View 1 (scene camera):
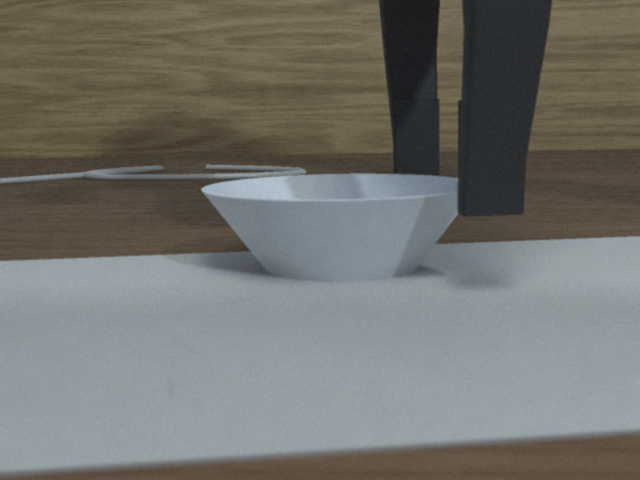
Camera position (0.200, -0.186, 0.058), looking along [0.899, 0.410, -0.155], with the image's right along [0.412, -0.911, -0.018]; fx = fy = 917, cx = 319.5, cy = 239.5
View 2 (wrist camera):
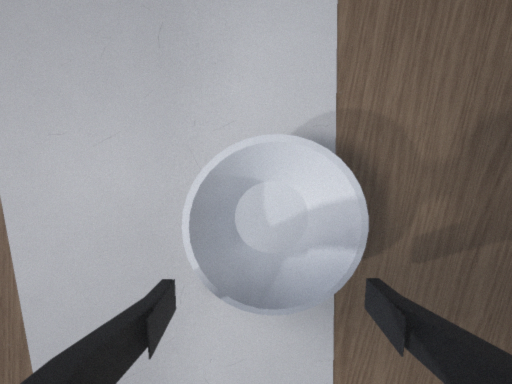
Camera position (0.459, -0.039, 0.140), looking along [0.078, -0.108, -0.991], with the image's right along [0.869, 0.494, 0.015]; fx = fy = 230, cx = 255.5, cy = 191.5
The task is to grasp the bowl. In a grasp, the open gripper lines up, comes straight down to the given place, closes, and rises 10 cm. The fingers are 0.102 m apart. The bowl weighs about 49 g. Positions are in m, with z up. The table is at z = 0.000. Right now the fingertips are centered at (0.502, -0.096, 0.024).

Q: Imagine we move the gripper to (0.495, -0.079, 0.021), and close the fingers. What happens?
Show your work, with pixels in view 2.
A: Open fingertips: (180, 259) and (368, 259)
Their height above the table: 0.021 m
Way in: clear.
The fingers overlap it by 0.007 m from their tips.
Width at the pads: 0.089 m
Once gripped, the pads press on it about 10° from head-on.
Weight: about 49 g
Center of mass: (272, 221), 0.019 m horizontally from the middle of where it's gripped
The pads can hold that.
Answer: It's held firmly, and lifts cleanly.
